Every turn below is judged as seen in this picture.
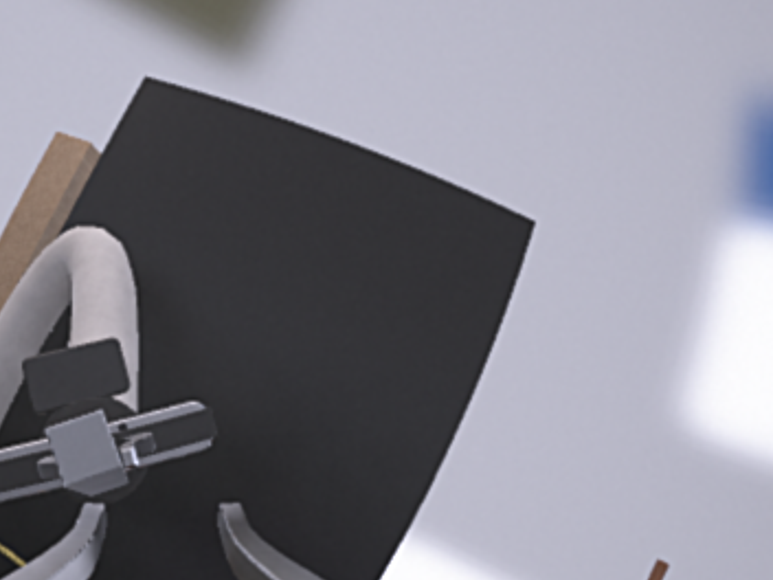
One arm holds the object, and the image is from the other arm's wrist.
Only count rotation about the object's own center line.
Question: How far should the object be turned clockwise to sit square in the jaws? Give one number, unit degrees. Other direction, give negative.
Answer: 4
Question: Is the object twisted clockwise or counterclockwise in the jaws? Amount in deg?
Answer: Counterclockwise, 4°
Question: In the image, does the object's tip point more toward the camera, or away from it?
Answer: Toward
